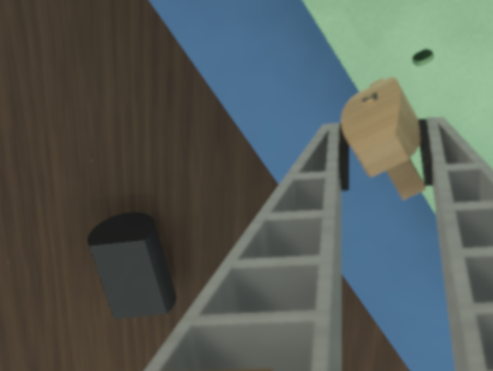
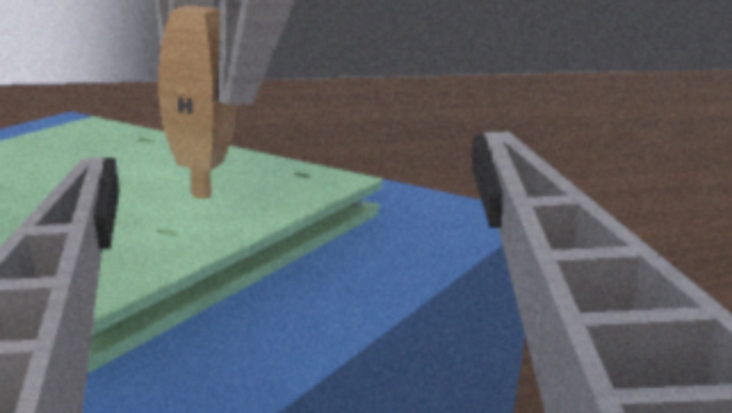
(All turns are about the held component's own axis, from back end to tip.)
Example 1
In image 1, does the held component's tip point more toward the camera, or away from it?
Away
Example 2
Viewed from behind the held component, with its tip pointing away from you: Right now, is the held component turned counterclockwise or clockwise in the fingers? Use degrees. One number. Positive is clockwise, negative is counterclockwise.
-24.3
